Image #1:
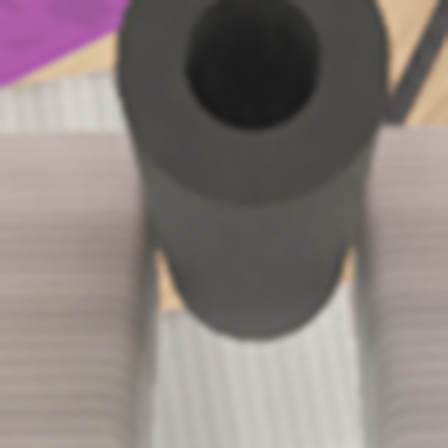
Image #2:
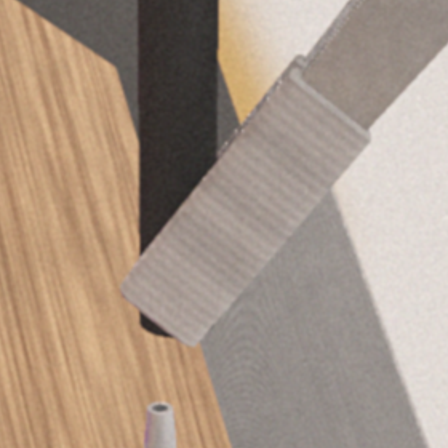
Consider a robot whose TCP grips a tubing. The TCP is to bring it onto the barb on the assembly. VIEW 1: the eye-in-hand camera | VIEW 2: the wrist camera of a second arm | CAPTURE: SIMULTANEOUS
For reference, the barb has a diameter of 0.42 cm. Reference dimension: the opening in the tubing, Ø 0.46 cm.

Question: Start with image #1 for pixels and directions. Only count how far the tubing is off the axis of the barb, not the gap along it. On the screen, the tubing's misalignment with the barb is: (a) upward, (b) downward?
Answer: (b) downward
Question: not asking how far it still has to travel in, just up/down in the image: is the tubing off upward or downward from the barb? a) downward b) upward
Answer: a
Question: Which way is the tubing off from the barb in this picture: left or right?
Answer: left
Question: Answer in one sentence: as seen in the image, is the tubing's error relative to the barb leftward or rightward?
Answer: Its error is leftward.
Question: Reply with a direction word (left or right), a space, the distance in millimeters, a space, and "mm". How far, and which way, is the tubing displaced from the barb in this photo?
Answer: left 0.7 mm
